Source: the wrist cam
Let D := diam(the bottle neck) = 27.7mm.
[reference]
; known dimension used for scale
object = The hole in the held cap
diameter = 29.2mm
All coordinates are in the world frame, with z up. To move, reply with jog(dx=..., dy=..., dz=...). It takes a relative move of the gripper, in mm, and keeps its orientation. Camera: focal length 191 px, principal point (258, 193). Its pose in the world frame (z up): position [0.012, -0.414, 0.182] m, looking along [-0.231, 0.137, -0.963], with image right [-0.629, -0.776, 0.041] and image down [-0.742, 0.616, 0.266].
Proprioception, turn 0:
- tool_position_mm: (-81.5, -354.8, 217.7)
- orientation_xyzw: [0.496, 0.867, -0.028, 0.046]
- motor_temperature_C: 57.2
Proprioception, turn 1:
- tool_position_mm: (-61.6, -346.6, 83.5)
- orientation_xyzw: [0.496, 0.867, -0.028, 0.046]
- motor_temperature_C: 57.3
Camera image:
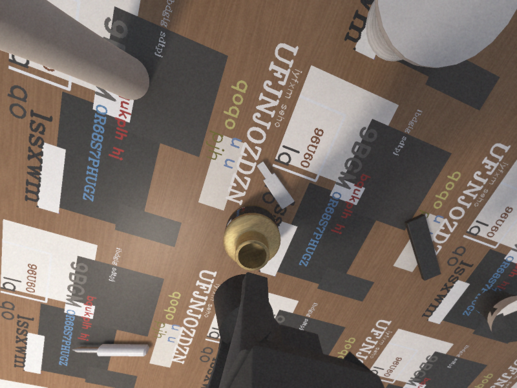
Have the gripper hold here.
jog(dx=0.0, dy=0.0, dz=0.0)
